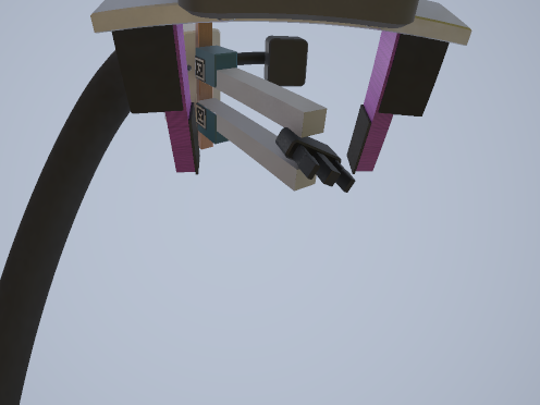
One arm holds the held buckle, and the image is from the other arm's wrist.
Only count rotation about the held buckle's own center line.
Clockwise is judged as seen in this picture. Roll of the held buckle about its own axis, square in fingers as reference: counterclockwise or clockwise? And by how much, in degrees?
25.5 deg clockwise
